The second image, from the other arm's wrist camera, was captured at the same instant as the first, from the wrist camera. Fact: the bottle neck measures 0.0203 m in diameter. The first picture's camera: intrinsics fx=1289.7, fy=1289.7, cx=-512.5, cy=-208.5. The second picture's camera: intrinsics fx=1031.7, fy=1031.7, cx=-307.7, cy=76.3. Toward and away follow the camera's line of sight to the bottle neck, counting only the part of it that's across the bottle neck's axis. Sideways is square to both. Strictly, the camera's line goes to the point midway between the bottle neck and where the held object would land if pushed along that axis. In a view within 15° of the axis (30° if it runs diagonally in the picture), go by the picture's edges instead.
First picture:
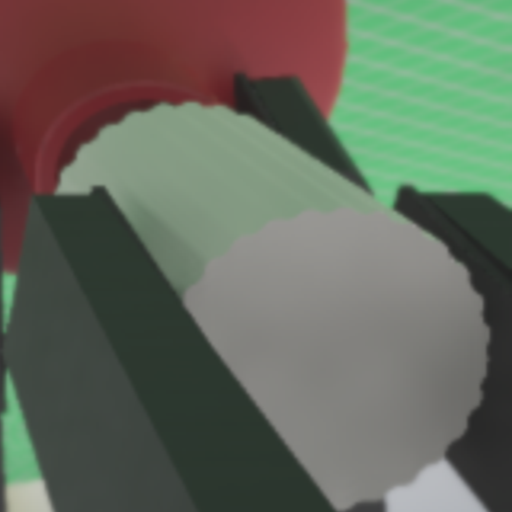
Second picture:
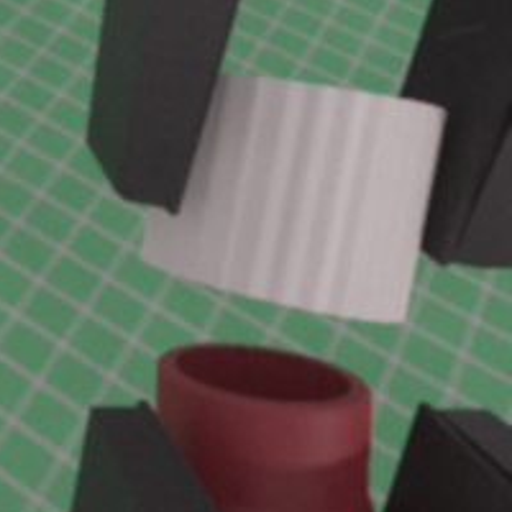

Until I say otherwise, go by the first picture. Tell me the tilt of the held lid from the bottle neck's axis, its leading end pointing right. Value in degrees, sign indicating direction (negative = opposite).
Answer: -10.9

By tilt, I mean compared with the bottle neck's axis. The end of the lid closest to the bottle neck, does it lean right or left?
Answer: It leans left.
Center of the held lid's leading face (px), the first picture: [178, 231]
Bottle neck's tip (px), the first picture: [144, 178]
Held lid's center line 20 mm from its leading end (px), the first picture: [317, 354]
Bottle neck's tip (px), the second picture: [259, 372]
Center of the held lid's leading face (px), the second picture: [264, 285]
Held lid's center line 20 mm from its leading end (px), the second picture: [301, 99]
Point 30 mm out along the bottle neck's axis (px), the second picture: [268, 92]
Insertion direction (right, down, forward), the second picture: [0.01, 1.00, 0.07]
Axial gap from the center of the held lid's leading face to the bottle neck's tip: 9.5 mm
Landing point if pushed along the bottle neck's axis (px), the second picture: [261, 372]
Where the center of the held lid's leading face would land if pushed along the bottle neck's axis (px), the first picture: [145, 180]
